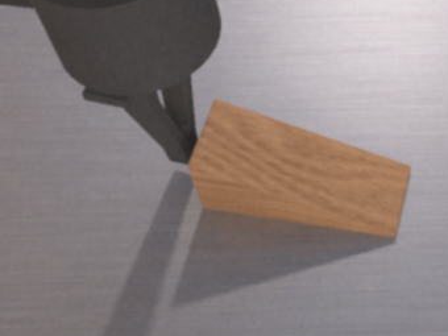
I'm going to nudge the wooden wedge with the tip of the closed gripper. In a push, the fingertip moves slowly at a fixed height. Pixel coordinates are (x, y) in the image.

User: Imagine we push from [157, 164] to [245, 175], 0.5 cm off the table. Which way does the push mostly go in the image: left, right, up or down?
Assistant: right

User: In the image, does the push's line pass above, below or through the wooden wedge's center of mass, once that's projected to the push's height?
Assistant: Through it

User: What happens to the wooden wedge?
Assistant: It slides along with almost no turn.
